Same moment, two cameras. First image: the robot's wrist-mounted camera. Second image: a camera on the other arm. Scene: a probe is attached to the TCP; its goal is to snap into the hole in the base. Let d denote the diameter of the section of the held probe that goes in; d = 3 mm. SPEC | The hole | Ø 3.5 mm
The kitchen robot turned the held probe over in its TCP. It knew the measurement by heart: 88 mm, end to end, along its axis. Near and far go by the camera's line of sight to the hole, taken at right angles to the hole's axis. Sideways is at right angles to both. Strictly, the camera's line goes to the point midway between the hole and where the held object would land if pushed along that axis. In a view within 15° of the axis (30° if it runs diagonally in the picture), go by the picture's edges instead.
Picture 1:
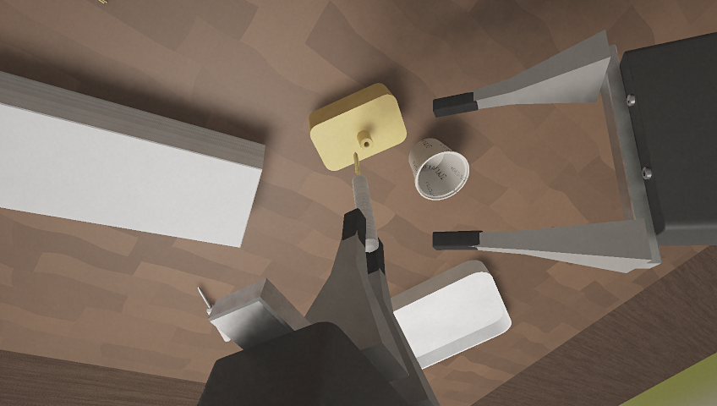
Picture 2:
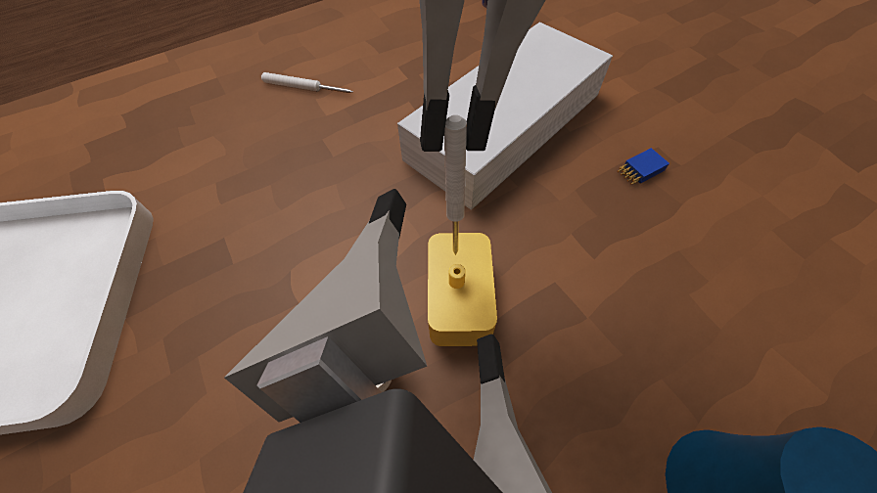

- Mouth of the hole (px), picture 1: (366, 144)
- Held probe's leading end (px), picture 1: (355, 152)
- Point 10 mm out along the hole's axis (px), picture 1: (369, 151)
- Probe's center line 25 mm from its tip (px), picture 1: (358, 172)
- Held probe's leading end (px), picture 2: (455, 255)
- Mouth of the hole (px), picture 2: (457, 270)
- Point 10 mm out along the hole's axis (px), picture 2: (457, 262)
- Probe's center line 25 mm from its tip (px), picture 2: (455, 226)
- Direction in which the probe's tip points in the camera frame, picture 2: [0.04, 0.60, 0.80]
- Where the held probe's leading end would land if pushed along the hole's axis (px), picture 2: (455, 256)
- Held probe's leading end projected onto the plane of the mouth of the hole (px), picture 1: (354, 150)
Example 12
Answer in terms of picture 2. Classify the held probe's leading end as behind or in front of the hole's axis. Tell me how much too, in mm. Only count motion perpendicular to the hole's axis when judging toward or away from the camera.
Behind, 9.0 mm
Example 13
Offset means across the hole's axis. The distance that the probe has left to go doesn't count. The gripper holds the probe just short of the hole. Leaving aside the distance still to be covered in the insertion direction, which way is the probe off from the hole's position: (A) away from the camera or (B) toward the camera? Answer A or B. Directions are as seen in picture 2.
A
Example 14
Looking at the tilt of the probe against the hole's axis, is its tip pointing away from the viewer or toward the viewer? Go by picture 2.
Toward
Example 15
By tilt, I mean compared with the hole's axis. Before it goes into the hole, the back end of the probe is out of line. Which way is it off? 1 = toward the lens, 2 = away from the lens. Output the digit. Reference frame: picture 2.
2
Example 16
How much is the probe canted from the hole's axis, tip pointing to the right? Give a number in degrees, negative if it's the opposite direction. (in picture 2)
1
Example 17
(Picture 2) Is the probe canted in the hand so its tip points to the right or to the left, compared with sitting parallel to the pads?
Right
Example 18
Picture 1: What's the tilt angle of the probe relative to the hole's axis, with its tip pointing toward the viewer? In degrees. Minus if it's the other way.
1
